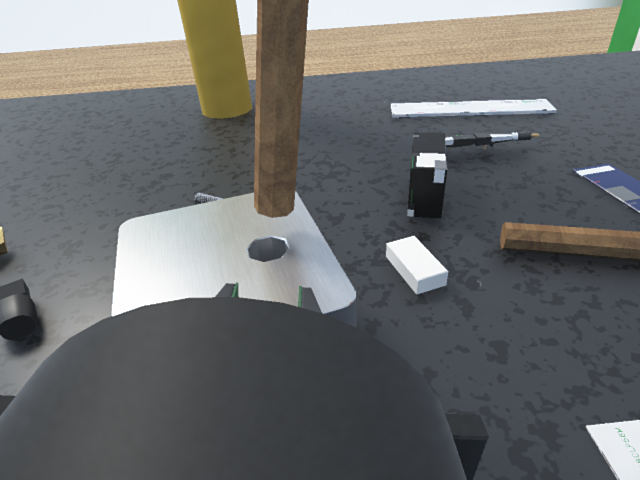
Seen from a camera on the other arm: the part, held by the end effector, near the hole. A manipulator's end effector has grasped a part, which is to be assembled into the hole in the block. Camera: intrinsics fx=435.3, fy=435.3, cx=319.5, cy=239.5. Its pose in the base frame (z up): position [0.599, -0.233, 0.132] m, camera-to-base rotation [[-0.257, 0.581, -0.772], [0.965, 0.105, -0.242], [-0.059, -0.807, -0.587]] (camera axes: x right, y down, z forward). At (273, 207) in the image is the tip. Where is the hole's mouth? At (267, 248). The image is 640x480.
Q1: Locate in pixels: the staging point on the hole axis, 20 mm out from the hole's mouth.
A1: (261, 208)

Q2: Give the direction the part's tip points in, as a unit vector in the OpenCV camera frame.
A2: [-0.09, 0.84, 0.53]

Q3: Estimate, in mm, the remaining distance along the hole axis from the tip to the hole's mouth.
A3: 13 mm

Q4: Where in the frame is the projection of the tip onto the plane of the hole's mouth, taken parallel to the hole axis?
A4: (277, 231)

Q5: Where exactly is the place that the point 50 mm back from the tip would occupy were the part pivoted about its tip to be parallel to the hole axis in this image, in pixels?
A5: (257, 91)

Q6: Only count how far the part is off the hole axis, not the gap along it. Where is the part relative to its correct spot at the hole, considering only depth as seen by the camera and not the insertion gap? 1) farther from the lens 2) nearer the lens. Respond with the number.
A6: 1

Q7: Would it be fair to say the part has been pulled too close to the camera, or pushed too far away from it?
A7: pushed

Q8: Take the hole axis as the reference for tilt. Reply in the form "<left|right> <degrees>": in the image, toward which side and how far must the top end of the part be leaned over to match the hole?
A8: left 9.3

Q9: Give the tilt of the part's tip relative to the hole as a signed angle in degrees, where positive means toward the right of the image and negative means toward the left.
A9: -9.3°

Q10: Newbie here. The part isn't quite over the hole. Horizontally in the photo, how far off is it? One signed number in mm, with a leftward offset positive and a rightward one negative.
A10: -5 mm

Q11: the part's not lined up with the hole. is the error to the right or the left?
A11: to the right

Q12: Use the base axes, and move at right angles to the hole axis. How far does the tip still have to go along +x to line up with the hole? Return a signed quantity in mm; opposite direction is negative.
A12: +12

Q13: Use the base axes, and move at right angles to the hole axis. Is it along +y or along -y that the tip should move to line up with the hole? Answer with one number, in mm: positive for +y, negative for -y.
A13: 0

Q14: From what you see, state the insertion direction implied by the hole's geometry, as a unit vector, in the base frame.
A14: [0.00, 0.00, -1.00]

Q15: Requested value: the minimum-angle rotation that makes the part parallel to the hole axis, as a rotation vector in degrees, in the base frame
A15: [8, 6, 0]

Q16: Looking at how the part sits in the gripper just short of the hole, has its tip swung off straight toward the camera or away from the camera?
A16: Its tip has swung 2.0° toward the camera.

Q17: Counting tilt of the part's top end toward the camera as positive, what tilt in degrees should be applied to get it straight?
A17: 2.0°
